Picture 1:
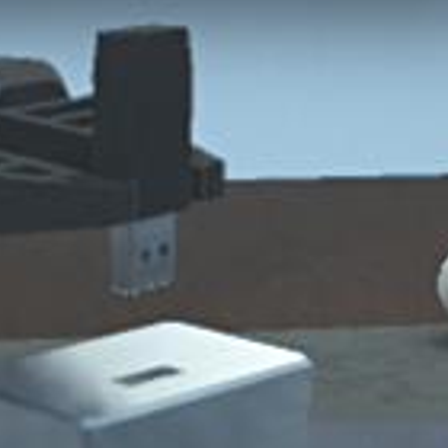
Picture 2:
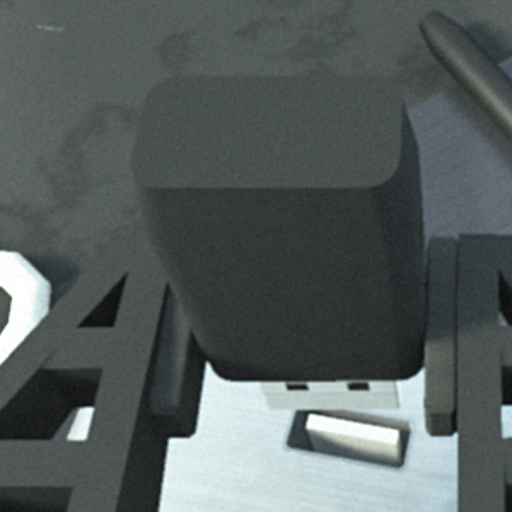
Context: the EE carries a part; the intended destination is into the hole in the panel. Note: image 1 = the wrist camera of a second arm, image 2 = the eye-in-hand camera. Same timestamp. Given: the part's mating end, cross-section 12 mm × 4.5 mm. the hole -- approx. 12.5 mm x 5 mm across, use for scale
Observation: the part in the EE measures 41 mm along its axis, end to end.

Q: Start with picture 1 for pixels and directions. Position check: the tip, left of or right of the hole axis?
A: left
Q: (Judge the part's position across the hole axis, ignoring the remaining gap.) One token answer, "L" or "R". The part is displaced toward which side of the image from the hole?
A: L
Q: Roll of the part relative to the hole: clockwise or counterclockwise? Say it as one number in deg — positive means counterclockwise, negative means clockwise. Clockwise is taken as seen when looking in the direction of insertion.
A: 10.8
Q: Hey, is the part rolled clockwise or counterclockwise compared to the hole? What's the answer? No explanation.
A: counterclockwise
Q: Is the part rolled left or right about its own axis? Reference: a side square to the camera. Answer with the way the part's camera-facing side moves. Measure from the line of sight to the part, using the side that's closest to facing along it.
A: left
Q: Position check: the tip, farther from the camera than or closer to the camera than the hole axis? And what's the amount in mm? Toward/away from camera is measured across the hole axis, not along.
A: 0.3 mm farther
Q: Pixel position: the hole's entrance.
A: (148, 376)
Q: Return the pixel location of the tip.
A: (143, 285)
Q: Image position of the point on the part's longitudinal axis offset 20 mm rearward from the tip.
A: (143, 162)
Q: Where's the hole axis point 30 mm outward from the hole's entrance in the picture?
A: (148, 195)
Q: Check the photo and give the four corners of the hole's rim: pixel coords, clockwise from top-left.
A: (109, 380), (164, 365), (185, 371), (131, 386)
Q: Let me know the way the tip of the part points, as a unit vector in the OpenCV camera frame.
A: [0.00, 0.96, 0.28]
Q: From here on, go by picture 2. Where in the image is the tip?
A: (336, 386)
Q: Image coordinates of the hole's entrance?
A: (349, 434)
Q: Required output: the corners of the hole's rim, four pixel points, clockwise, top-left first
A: (298, 401), (413, 422), (402, 469), (284, 447)
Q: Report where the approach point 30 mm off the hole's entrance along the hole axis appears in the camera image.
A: (317, 307)
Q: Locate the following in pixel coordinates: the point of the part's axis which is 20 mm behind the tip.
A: (310, 287)
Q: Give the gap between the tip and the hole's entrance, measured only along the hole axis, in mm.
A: 15.3
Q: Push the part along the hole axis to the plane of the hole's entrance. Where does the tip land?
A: (350, 442)
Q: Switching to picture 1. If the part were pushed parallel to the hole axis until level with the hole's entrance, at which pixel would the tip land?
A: (143, 375)
